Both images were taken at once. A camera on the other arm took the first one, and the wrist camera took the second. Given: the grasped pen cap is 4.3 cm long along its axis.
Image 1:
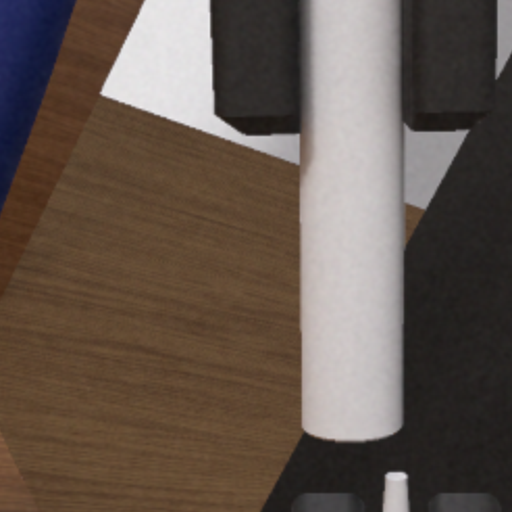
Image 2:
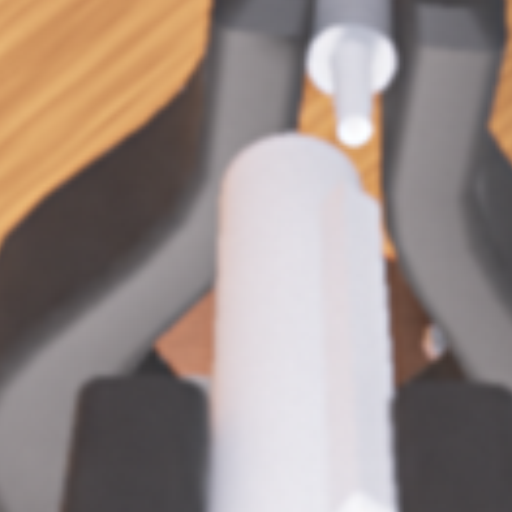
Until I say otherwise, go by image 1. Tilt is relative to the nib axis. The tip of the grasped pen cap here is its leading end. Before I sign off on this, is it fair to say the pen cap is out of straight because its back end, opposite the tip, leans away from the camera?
Yes
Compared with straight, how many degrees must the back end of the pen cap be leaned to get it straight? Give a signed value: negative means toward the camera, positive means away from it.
-4°
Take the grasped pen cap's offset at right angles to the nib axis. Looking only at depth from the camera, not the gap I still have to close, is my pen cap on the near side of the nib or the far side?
It's on the near side.
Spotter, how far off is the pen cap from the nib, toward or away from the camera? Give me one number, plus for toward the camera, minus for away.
+1.9 mm
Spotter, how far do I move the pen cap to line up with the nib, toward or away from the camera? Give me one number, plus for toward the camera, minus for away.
-1.9 mm
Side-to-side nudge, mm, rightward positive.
4.3 mm
